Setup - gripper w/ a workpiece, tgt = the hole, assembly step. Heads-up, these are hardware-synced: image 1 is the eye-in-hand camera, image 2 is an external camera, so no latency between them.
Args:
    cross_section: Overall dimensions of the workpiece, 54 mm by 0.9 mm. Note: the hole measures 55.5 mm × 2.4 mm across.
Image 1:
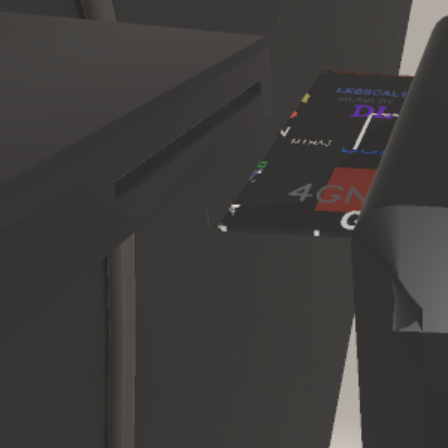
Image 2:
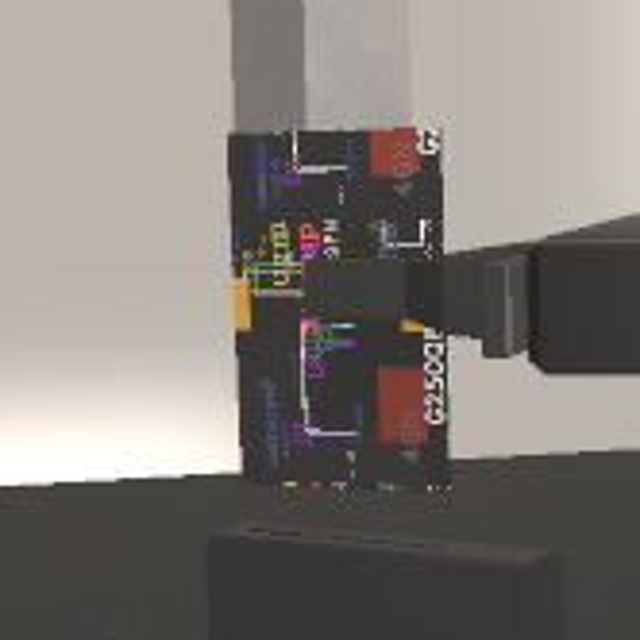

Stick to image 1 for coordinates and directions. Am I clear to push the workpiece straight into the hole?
Not yet. Turn the workpiece 10.3° clockwise, as seen from its tail end. Then push it straight in.
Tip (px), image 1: [278, 135]
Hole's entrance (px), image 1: [203, 128]
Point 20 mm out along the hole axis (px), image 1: [323, 138]
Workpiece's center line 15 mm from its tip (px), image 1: [367, 141]
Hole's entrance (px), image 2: [344, 538]
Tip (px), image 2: [344, 487]
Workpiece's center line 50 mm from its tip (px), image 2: [336, 282]
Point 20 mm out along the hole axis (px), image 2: [342, 457]
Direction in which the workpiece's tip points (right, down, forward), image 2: [0.03, 0.99, 0.15]
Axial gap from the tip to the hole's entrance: 12.5 mm
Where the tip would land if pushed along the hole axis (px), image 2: [345, 538]
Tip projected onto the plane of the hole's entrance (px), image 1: [203, 129]
